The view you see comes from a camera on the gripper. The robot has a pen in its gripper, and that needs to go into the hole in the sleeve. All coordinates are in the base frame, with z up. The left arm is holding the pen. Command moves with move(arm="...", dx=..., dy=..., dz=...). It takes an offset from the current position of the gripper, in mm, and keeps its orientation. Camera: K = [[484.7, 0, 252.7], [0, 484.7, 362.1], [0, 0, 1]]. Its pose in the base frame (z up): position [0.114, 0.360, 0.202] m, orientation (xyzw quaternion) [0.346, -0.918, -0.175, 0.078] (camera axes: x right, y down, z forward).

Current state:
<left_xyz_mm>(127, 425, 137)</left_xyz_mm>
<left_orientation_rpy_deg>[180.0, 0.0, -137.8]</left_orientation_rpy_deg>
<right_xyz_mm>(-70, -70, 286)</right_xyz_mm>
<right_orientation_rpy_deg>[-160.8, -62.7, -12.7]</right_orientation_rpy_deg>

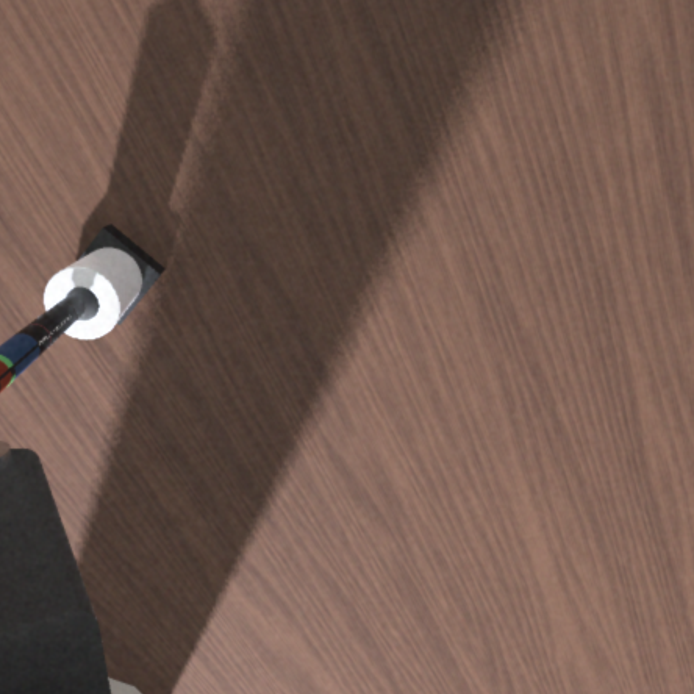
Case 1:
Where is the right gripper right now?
(-70, -70, 286)
